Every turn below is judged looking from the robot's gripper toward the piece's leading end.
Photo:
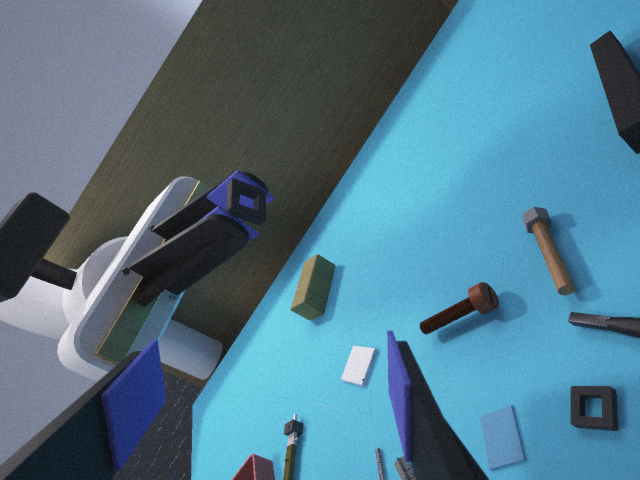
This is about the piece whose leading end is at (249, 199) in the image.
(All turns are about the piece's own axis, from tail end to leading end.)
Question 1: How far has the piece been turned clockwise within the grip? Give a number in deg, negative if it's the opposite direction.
18
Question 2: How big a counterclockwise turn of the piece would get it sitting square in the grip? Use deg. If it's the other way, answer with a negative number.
18
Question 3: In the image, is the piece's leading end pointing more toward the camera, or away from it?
Toward
